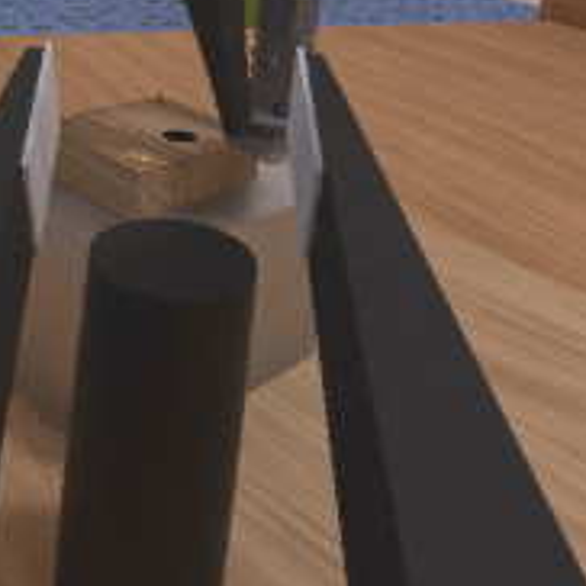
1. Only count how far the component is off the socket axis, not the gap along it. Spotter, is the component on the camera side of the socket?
Yes
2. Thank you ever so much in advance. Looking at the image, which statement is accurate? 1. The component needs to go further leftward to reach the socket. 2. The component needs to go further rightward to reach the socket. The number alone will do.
1
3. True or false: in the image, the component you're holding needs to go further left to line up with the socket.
True
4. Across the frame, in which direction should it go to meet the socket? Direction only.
left
